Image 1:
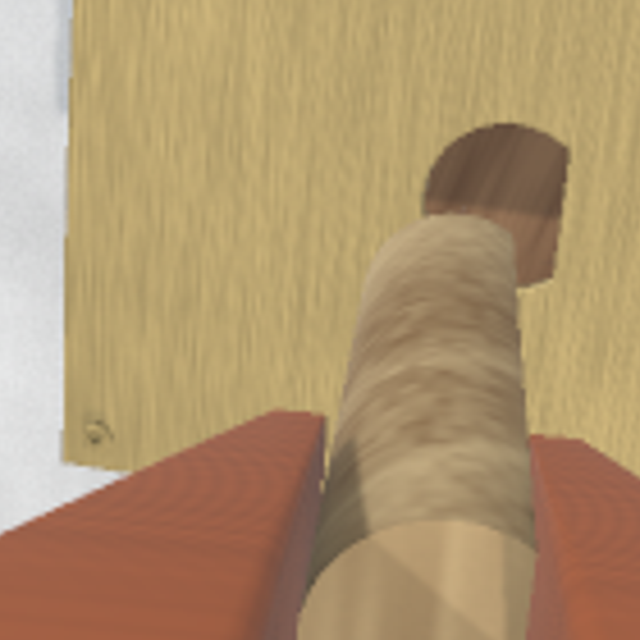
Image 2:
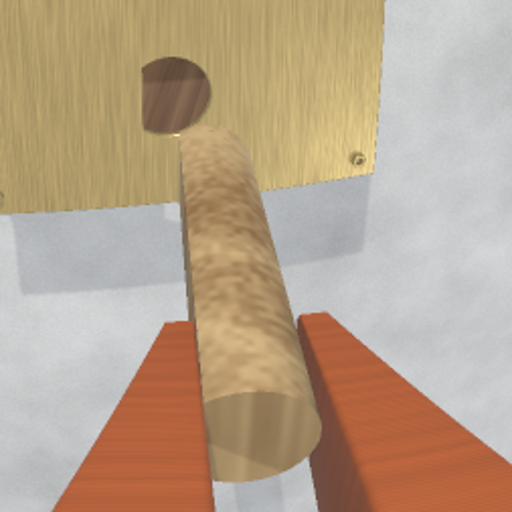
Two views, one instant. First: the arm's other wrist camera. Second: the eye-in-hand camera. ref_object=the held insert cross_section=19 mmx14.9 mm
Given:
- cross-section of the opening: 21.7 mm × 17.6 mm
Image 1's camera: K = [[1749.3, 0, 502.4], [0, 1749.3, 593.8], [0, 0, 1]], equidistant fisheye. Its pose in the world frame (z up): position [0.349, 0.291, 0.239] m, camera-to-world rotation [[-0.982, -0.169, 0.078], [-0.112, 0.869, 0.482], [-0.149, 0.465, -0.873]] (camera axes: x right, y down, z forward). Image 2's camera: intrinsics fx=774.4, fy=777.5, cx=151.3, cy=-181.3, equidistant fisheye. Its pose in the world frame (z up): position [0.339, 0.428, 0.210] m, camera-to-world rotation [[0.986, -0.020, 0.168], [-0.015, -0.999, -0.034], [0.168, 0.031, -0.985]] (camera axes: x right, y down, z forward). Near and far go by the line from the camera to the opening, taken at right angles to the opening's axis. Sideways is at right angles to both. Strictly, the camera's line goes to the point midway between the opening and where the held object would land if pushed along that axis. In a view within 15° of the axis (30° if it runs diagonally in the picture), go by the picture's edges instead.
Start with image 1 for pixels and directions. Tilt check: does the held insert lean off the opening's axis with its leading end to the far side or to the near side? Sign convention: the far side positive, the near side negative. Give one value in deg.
5.2
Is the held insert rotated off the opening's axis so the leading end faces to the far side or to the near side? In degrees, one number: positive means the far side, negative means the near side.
5.2
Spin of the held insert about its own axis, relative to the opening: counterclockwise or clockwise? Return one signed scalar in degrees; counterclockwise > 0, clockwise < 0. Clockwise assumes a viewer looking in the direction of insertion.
0.0
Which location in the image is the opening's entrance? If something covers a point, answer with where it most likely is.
x=507, y=208
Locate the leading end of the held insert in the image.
x=452, y=300
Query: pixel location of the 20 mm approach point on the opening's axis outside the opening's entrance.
x=482, y=253
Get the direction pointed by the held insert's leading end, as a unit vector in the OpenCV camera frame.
[-0.02, -0.46, 0.89]
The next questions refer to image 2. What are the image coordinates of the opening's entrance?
x=169, y=97
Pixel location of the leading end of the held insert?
x=205, y=164
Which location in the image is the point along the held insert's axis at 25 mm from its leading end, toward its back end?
x=214, y=230
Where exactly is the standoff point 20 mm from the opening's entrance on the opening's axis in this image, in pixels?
x=186, y=129
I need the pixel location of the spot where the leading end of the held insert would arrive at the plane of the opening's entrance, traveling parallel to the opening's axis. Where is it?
x=170, y=98
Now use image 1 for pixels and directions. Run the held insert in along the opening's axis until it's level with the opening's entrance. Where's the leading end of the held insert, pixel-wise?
x=506, y=206
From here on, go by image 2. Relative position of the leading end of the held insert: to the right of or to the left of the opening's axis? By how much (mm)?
right, 0.1 mm
